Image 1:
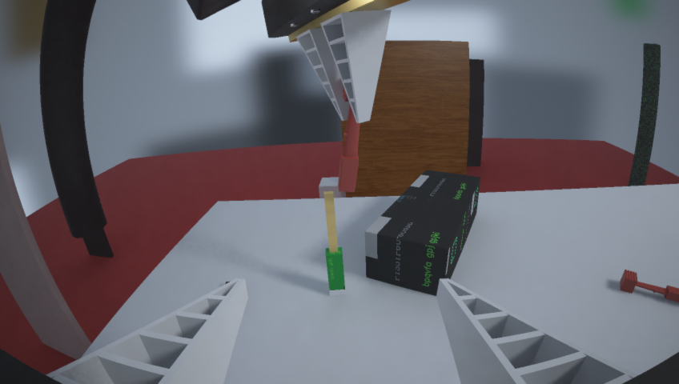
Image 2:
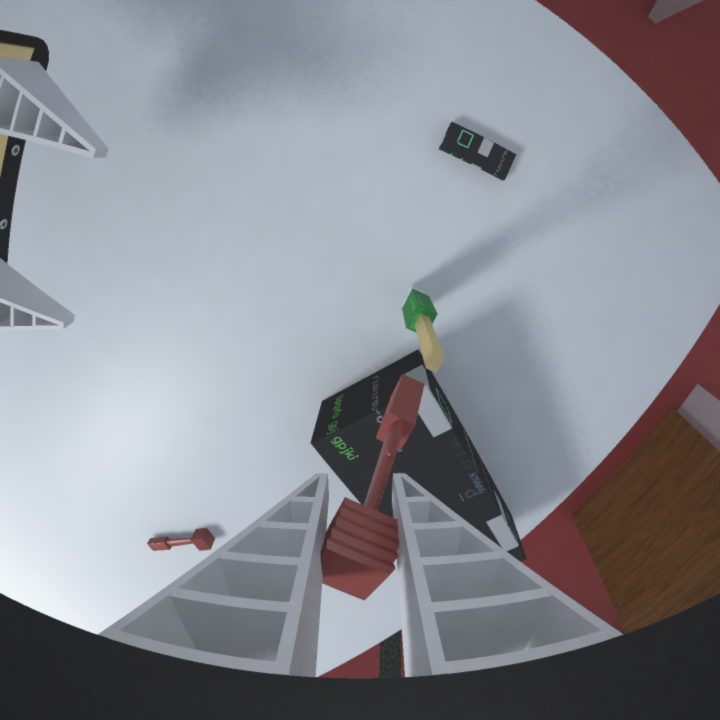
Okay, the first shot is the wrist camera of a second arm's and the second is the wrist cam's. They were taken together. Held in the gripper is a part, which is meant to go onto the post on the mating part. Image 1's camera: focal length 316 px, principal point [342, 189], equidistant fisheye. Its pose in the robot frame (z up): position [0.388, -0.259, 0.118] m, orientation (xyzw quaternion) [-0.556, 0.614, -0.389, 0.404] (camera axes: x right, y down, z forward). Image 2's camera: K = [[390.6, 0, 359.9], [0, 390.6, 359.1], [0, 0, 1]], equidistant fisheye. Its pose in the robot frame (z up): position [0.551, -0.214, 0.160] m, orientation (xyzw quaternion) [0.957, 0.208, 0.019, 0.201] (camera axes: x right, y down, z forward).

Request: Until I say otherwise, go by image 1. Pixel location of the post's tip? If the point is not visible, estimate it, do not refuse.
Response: [328, 192]
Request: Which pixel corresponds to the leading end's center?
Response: [346, 188]
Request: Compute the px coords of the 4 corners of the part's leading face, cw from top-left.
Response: [337, 185], [353, 185], [354, 192], [338, 191]
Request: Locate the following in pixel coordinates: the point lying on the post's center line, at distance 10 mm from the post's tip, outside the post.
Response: [327, 179]
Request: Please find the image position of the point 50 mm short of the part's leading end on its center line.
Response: [353, 118]
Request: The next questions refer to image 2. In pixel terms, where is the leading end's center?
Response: [407, 390]
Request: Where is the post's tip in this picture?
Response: [435, 362]
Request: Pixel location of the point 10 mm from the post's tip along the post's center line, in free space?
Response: [439, 374]
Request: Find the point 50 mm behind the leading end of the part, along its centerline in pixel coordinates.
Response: [376, 491]
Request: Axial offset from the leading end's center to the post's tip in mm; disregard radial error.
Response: 4 mm
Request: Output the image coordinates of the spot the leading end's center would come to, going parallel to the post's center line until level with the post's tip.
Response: [407, 385]
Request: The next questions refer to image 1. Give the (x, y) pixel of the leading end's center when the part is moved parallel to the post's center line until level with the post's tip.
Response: [346, 193]
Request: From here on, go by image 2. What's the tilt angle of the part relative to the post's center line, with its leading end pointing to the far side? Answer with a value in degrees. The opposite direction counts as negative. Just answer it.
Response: 0
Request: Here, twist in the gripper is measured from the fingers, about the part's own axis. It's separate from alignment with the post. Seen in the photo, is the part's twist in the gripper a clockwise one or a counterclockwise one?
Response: It's a clockwise twist.
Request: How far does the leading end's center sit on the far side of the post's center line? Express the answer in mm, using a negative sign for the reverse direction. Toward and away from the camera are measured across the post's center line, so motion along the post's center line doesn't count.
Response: 6
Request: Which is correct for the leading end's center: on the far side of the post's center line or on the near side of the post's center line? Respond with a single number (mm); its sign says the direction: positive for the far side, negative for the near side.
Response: 6
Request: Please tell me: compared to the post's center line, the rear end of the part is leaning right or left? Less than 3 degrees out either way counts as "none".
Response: left
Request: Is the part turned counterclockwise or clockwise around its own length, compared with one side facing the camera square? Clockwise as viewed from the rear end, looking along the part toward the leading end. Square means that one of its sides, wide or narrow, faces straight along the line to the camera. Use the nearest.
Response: clockwise
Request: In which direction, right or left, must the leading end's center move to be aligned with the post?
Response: right
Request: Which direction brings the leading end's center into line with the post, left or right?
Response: right
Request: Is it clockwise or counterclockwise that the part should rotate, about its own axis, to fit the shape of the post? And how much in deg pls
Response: clockwise, 3 degrees
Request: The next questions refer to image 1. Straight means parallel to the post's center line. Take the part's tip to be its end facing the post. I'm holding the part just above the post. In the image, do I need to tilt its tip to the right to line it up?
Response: Yes
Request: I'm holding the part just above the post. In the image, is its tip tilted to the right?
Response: No
